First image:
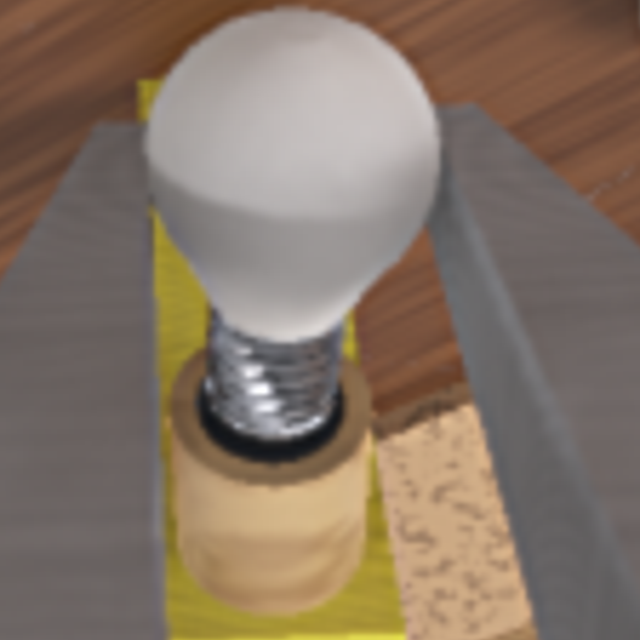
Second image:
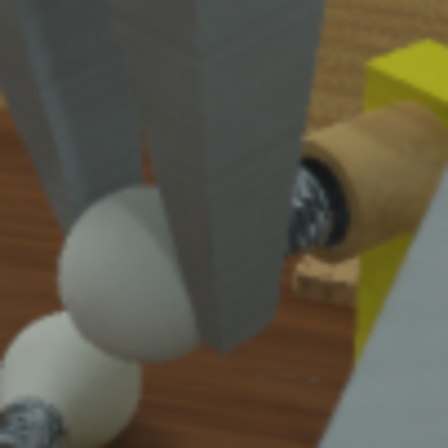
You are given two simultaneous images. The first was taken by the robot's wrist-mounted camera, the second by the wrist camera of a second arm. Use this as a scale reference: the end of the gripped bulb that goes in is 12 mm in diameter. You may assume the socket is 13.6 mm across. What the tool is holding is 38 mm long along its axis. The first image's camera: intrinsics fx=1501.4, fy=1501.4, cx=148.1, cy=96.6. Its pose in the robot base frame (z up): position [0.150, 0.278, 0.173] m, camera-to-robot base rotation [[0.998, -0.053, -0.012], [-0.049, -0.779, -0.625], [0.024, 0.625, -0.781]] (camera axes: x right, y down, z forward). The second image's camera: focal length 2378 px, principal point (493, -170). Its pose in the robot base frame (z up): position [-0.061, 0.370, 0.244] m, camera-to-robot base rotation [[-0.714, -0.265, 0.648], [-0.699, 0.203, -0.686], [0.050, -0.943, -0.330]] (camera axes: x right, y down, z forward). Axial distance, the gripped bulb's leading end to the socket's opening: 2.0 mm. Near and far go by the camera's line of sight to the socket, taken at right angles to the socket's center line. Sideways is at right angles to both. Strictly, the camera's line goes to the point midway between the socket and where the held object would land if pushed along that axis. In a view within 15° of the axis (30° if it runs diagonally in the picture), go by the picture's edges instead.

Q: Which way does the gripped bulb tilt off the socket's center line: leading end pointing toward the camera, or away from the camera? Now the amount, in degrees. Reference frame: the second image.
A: 6 deg toward
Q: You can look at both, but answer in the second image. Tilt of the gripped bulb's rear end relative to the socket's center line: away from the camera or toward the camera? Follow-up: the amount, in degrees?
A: 6 deg away
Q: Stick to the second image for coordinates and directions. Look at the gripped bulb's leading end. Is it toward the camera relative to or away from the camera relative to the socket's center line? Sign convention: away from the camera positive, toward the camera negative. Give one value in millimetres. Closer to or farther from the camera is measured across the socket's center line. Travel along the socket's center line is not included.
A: 0
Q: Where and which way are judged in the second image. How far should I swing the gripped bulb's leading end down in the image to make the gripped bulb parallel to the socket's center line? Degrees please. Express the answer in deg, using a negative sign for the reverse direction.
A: 1
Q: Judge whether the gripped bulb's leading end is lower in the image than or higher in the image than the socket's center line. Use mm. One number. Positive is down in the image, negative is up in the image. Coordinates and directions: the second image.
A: 0
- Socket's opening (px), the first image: (270, 403)
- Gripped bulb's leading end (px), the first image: (270, 391)
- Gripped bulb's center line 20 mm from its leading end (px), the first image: (285, 216)
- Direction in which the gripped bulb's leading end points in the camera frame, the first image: [-0.02, 0.83, 0.56]
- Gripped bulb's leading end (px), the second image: (306, 205)
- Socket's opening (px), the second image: (317, 202)
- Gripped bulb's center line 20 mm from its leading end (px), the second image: (187, 257)
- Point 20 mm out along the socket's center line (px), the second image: (204, 248)
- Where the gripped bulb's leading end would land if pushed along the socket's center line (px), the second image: (317, 200)
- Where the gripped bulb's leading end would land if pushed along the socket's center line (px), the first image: (270, 405)
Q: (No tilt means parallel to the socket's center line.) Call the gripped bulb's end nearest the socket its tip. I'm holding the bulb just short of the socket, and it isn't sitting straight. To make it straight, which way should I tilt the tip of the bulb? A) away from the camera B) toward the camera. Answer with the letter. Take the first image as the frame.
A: A
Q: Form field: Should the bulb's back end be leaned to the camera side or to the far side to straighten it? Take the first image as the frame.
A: The back end should be leaned 5° to the camera side.
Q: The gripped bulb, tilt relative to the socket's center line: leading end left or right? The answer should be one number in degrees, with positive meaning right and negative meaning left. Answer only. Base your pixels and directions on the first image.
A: -4
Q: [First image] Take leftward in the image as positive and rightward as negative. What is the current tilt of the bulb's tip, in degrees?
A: 4°
